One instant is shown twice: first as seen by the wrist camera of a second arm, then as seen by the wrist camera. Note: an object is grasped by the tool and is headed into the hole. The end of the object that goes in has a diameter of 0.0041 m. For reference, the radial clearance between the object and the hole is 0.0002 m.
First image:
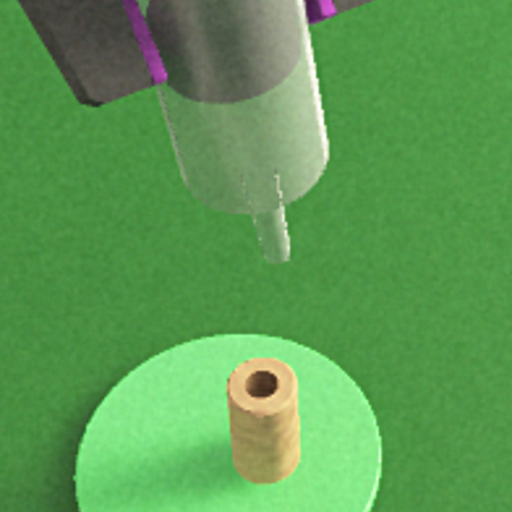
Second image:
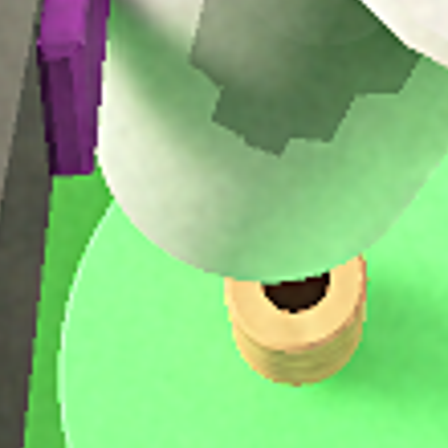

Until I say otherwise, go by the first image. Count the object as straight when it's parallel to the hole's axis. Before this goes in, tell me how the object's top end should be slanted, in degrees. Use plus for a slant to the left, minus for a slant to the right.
-6°
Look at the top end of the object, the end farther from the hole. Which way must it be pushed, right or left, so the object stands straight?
Right
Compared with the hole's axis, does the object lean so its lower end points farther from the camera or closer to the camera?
farther
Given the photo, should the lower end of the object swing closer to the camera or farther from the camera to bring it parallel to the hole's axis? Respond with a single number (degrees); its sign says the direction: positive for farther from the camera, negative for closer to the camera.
-3
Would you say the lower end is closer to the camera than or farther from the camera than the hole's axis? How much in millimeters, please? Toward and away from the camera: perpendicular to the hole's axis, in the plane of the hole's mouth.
1 mm farther
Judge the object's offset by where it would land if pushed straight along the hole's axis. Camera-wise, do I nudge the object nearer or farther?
nearer
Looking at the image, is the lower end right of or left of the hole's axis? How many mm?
3 mm right
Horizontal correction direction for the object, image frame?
left
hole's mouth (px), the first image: [261, 384]
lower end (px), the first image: [277, 253]
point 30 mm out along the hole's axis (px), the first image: [251, 234]
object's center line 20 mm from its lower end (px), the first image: [251, 144]
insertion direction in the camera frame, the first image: [-0.05, 0.73, 0.68]
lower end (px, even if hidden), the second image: [234, 191]
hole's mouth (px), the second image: [295, 277]
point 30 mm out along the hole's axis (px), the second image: [289, 177]
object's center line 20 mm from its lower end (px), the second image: [271, 99]
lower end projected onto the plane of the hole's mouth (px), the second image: [248, 273]
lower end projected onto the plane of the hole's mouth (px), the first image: [283, 376]
